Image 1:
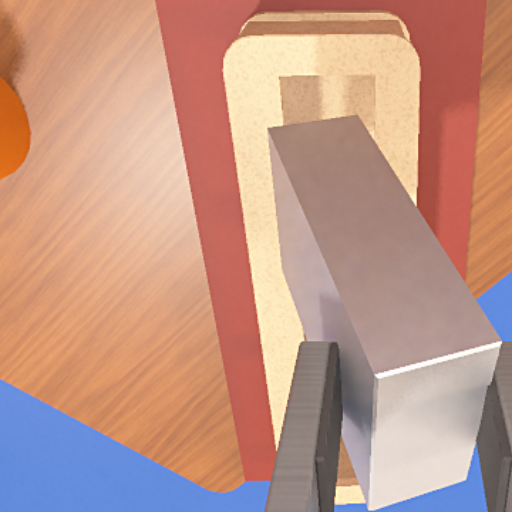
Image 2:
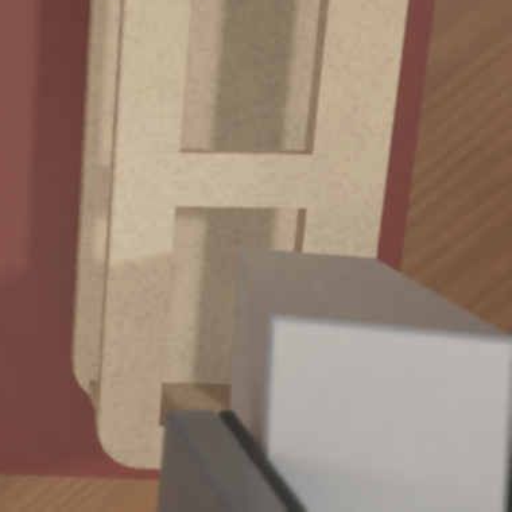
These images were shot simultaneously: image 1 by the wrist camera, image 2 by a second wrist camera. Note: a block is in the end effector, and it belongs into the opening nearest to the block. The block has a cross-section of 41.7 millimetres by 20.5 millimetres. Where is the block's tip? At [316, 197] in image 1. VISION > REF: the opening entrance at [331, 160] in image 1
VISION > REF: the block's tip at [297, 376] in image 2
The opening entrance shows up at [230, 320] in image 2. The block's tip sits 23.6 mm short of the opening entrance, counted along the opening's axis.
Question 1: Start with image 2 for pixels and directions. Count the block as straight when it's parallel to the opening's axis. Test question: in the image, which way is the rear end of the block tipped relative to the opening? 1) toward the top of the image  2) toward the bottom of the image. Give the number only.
1

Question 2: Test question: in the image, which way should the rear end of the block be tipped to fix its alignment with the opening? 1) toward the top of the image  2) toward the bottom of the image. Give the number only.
2

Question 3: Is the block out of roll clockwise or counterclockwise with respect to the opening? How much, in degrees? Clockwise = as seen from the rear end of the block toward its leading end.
0°

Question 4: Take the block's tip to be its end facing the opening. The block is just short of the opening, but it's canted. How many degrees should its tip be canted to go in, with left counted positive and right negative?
+17°
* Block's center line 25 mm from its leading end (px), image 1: [347, 263]
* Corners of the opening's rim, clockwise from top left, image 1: [278, 75], [374, 74], [376, 232], [293, 234]
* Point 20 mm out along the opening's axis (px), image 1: [329, 190]
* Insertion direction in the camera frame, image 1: [-0.06, -0.55, 0.83]
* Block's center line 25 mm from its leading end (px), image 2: [316, 416]
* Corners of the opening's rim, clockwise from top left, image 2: [175, 206], [307, 208], [283, 429], [158, 426]
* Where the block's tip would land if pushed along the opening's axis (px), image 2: [247, 320]
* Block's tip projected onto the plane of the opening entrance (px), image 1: [319, 160]
